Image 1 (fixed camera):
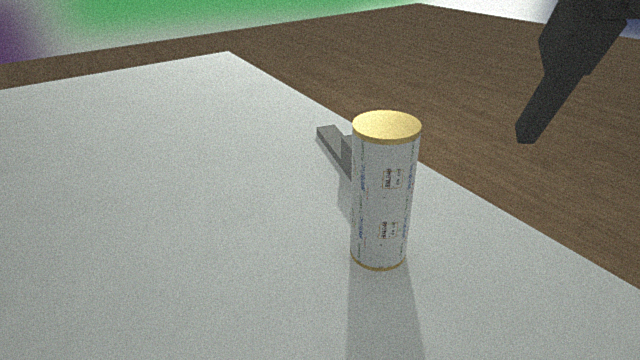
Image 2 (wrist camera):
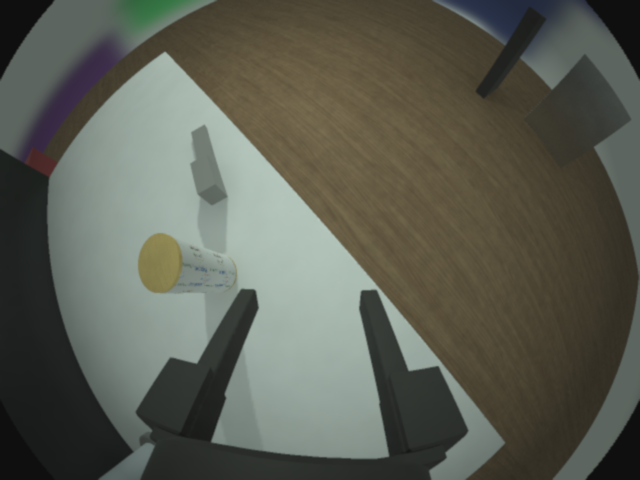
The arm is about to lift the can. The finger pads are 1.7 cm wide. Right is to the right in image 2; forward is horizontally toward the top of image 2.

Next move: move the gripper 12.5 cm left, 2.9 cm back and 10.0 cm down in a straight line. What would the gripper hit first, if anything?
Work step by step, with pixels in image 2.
Path of the gripper's tip: [308, 300] to [212, 313]
Height above the table: 13.9 cm to 3.9 cm
Nothing is in the way.
Answer: Nothing
